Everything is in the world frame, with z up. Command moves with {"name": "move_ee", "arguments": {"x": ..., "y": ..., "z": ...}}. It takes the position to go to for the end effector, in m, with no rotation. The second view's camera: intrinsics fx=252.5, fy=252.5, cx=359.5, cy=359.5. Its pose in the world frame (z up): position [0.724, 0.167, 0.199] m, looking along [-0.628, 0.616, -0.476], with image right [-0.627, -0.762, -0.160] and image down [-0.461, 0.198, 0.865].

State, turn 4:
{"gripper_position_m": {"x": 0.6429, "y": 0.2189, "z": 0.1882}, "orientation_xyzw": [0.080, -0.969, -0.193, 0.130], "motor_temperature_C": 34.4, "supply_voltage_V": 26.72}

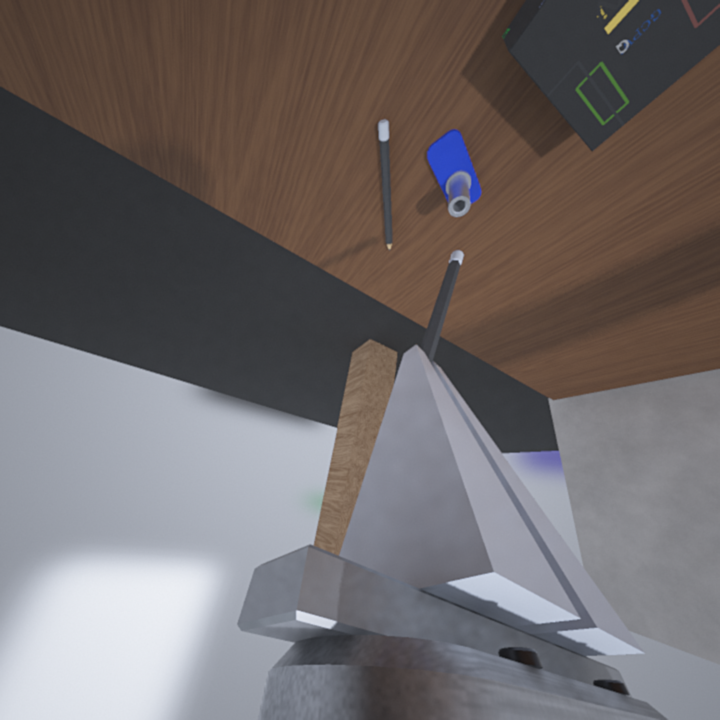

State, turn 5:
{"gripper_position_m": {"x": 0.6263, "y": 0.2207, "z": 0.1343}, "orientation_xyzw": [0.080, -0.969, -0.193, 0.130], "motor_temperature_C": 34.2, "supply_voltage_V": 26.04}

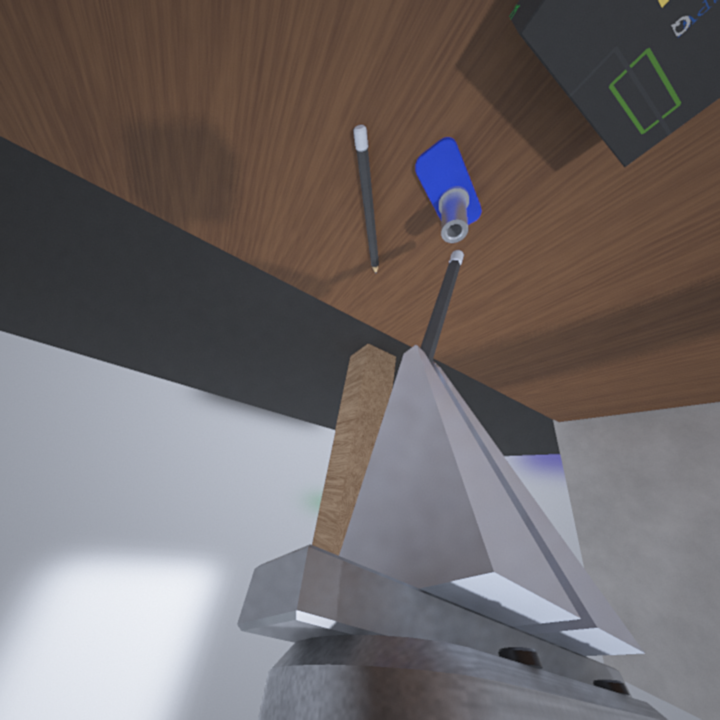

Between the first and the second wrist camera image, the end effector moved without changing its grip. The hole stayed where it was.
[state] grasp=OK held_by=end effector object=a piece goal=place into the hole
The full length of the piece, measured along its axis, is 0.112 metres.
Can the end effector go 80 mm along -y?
{"name": "move_ee", "arguments": {"x": 0.6263, "y": 0.1407, "z": 0.1343}}
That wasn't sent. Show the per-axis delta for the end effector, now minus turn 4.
{"x": -0.0166, "y": 0.0018, "z": -0.0539}
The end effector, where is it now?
{"x": 0.6263, "y": 0.2207, "z": 0.1343}
